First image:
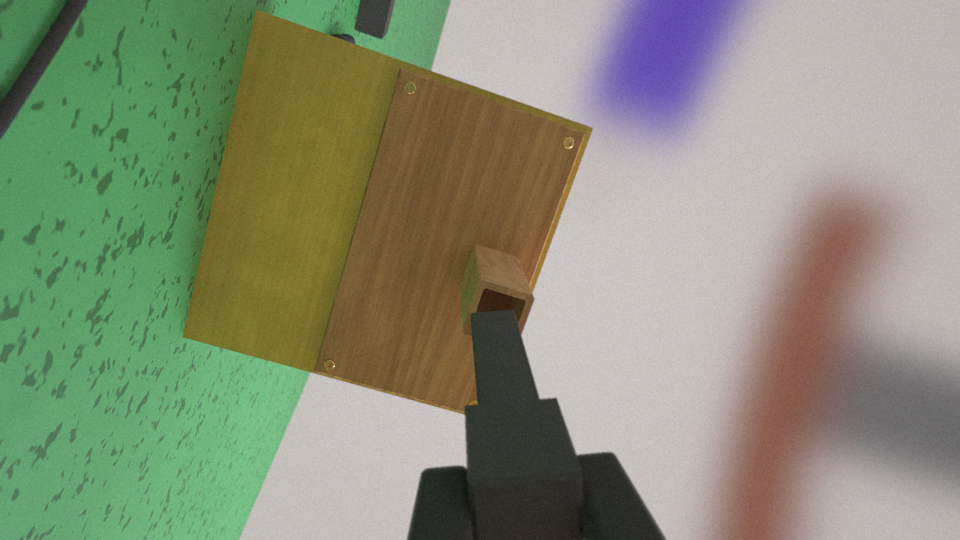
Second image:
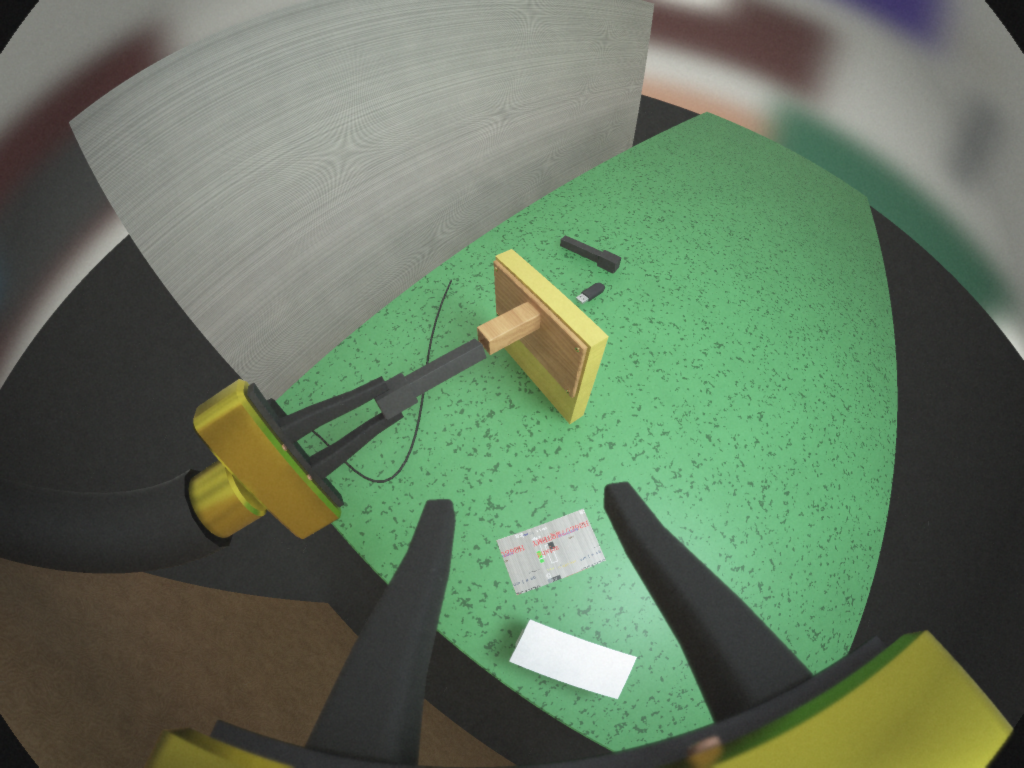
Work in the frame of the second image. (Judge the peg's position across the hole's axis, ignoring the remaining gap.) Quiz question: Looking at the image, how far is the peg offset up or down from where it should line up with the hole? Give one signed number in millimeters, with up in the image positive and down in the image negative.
-4 mm
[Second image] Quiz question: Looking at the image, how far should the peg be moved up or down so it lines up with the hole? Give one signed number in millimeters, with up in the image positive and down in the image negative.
+4 mm
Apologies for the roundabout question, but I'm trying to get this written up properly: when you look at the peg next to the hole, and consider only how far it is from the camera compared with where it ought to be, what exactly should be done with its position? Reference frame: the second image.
Move it farther from the camera
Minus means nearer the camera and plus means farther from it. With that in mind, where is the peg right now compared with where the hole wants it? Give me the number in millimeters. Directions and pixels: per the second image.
-2 mm
